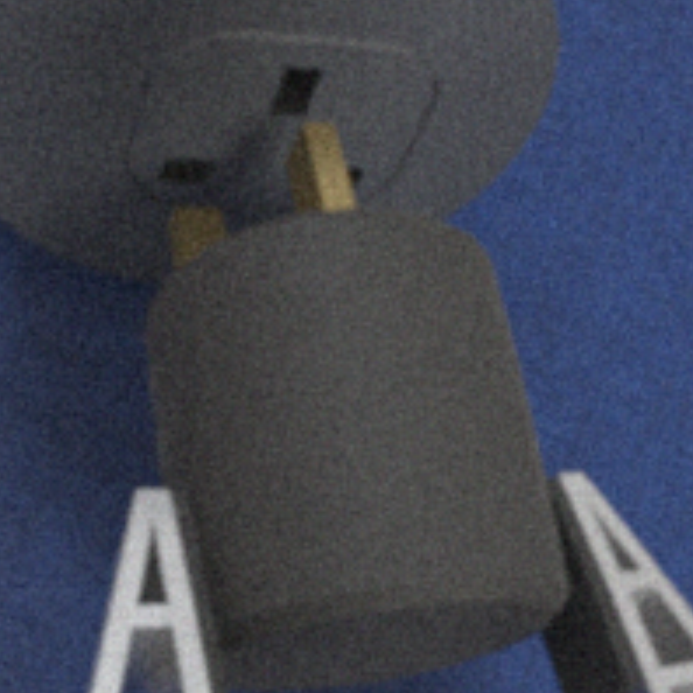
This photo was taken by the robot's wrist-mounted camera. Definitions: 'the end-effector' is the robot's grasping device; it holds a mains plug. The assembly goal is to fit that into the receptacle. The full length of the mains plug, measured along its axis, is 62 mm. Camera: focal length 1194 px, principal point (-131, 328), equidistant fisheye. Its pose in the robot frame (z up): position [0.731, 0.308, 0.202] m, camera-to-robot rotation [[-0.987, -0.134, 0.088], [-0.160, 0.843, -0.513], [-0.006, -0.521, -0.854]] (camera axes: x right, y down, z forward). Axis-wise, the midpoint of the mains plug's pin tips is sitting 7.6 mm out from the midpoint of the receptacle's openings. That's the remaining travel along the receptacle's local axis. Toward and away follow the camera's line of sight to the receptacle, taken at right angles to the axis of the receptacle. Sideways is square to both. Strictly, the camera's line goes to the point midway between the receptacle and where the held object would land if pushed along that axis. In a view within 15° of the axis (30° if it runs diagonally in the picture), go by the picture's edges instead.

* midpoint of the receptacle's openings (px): (280, 130)
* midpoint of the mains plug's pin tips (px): (291, 175)
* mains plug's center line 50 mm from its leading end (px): (362, 550)
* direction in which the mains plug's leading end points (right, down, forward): [0.00, -0.88, 0.48]
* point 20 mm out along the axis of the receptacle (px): (307, 254)
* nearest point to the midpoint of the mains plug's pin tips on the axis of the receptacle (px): (290, 175)
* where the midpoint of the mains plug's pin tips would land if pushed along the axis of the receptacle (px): (281, 130)

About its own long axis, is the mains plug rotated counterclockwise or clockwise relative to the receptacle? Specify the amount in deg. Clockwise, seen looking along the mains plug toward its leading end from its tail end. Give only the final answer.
clockwise, 0.4 degrees

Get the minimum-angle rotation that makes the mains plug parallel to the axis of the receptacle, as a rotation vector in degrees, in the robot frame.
[3, 0, -2]

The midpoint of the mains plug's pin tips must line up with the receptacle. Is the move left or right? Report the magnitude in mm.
left, 0.1 mm

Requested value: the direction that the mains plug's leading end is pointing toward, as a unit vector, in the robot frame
[0.16, -0.99, 0.05]

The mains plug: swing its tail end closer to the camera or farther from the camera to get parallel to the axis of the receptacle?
closer

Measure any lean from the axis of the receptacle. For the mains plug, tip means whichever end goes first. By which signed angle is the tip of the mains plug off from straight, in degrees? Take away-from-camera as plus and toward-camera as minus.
-3.4°

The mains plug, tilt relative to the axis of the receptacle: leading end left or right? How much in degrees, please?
left, 0.4 degrees
